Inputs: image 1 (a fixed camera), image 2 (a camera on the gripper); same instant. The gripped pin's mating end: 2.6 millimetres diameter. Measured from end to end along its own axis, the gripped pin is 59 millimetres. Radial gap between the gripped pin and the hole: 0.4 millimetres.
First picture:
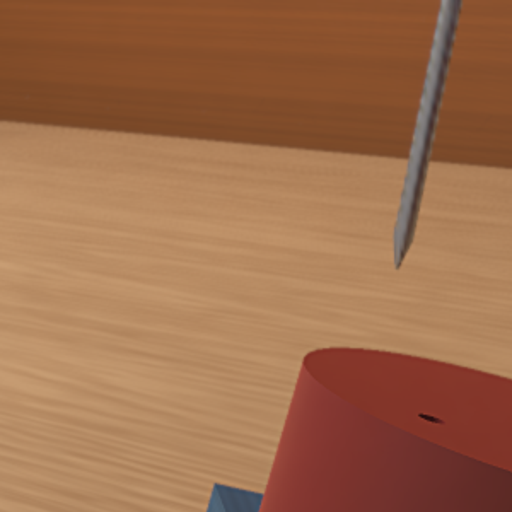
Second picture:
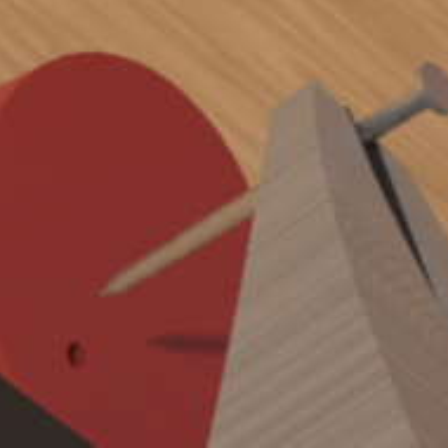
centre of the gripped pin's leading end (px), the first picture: [396, 269]
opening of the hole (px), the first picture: [431, 419]
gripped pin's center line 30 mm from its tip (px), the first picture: [446, 29]
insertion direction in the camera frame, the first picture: [-0.28, 0.94, 0.20]
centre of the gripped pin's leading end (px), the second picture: [100, 294]
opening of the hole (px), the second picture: [76, 354]
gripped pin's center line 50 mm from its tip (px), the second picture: [376, 125]
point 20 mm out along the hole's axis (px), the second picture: [177, 330]
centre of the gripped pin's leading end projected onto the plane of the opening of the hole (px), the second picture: [23, 316]
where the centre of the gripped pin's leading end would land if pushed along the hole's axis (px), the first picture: [360, 390]
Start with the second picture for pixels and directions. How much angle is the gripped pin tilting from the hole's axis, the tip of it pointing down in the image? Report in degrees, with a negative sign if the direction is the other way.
10.2
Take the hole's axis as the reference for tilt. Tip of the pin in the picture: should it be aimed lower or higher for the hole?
higher
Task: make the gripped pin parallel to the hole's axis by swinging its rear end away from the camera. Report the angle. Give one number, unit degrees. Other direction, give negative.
2.8
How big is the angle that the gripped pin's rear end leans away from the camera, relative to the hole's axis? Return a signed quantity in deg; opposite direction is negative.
-2.8
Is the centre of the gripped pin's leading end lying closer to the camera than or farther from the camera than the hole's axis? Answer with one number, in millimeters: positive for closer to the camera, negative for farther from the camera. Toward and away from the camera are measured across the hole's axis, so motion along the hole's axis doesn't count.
8
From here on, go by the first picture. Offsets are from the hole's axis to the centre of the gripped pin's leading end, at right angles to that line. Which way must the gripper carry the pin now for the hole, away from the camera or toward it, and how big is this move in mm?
Toward the camera, 5 mm.
